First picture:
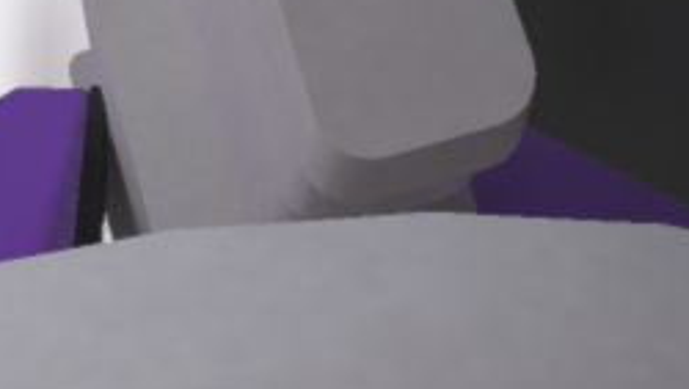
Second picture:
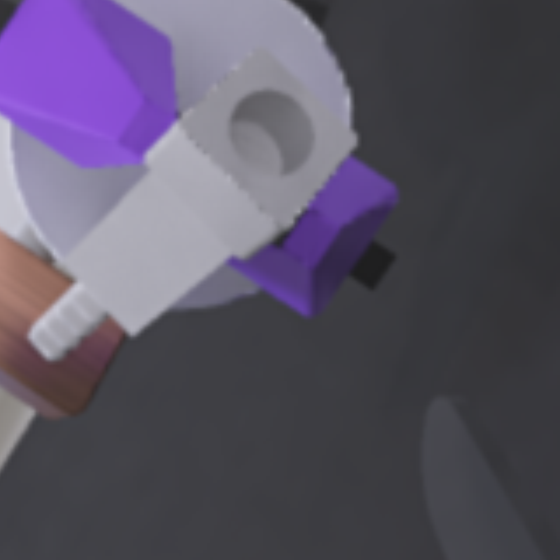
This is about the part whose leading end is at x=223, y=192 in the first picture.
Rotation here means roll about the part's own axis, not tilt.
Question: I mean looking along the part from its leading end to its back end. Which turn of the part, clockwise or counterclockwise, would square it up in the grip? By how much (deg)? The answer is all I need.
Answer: 16 deg counterclockwise

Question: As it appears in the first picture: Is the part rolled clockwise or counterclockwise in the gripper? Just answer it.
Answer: counterclockwise

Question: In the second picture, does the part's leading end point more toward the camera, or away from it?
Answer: toward
